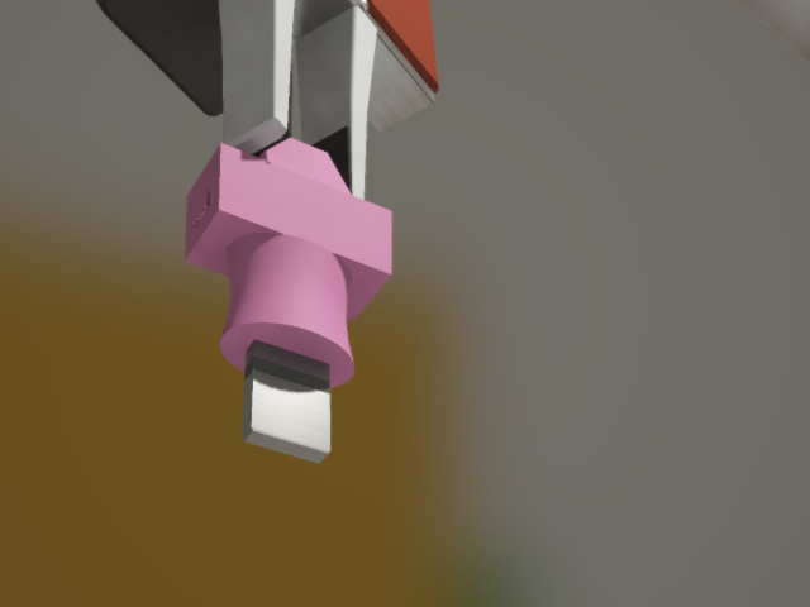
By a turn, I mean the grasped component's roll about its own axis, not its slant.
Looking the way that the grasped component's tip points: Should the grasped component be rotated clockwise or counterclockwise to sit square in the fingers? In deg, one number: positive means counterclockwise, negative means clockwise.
26
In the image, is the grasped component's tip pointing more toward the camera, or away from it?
toward
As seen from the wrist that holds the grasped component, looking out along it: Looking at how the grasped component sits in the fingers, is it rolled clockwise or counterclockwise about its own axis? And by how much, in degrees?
clockwise, 26 deg
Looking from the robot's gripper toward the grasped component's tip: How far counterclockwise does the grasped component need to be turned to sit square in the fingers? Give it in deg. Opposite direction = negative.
26
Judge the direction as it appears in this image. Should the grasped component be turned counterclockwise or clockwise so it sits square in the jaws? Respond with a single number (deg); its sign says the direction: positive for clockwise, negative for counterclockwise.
26
